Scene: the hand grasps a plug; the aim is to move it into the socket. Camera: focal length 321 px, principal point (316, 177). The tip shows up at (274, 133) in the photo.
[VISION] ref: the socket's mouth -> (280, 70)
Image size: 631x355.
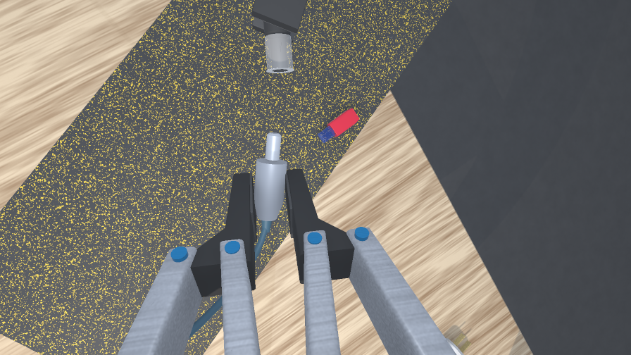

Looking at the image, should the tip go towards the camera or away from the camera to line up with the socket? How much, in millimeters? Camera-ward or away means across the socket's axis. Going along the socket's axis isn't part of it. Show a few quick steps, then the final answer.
Tip at (274, 133), socket at (280, 70)
Gap along the axis ≈ 23.4 mm
Pushed straight in, it lands at (269, 70)
Its miss has a component of 0.7 px towards the camera
Scale that way ≈ 0.5 px/mm
Offset = 0.7 / 0.5 = 1.4 mm
Answer: away, 1.4 mm
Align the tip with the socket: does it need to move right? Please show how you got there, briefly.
Tip at (274, 133), socket at (280, 70)
Gap along the axis ≈ 23.4 mm
Pushed straight in, it lands at (269, 70)
Its miss has a component of 10.8 px left
Scale that way ≈ 2.67 px/mm
Offset = 10.8 / 2.67 = 4.0 mm
Answer: yes
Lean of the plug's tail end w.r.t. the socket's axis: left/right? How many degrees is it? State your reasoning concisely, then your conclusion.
Tip at (274, 133)
30 mm back along its center line: (268, 206)
If it were straight, that would be at (280, 208)
The difference has a component of 12.4 px left
At about 2.5 px/mm, that's 12.4 / 2.5 = 5.0 mm
Its tail end leans asin(5.0 / 30) = 10° that way, so its tip points right
Answer: left, 10 degrees
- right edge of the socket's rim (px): (288, 70)
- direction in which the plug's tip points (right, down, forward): [0.12, -0.97, -0.23]
